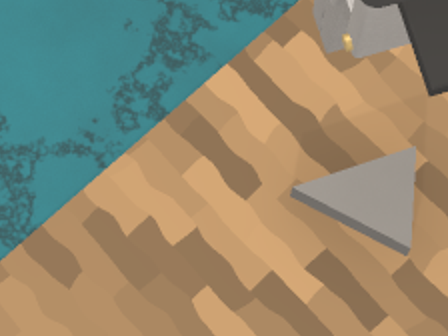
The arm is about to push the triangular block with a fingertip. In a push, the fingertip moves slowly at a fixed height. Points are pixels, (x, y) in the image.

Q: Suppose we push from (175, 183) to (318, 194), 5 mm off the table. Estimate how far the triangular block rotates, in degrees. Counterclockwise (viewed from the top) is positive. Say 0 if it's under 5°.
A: 0
